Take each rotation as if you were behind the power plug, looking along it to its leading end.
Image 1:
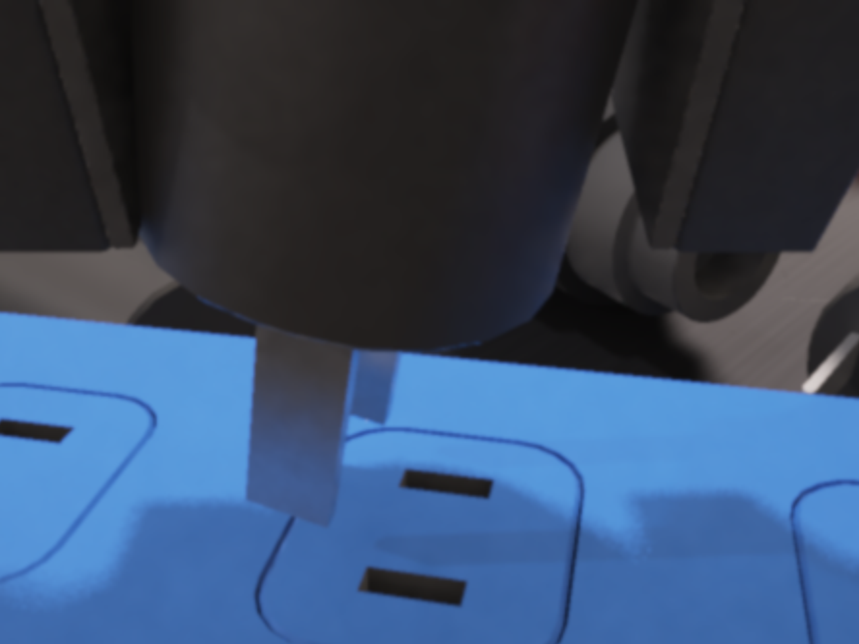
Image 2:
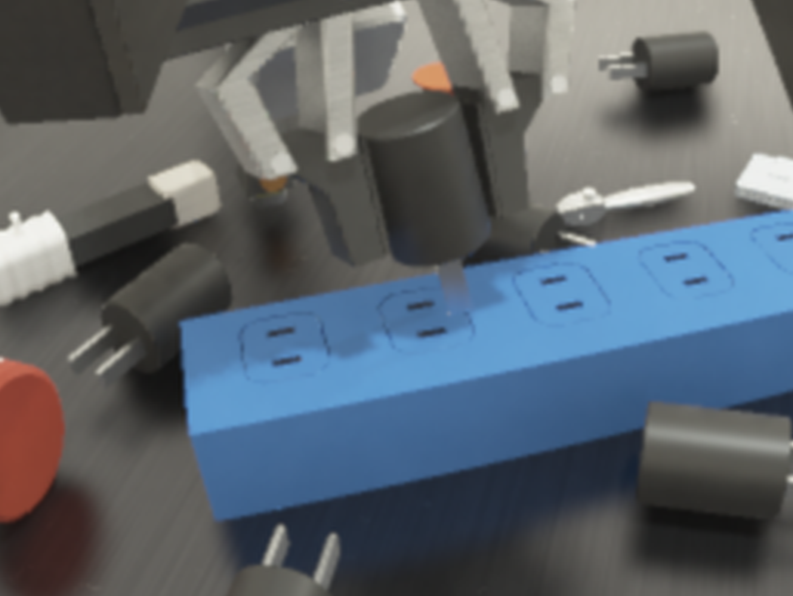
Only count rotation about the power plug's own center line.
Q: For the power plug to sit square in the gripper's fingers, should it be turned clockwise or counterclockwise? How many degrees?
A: 18.3° counterclockwise
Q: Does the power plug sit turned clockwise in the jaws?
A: Yes
